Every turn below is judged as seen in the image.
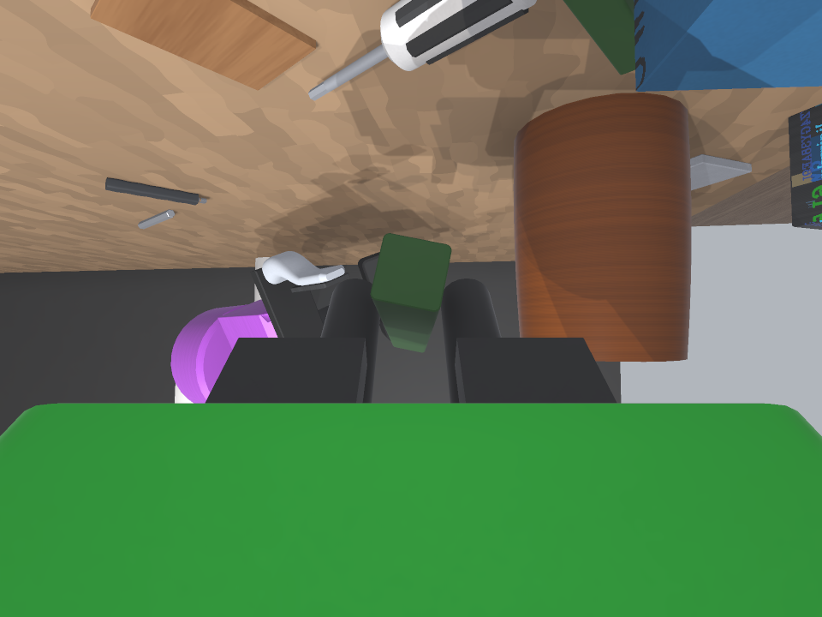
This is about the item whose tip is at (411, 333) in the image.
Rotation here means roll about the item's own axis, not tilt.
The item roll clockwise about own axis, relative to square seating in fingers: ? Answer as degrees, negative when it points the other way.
12
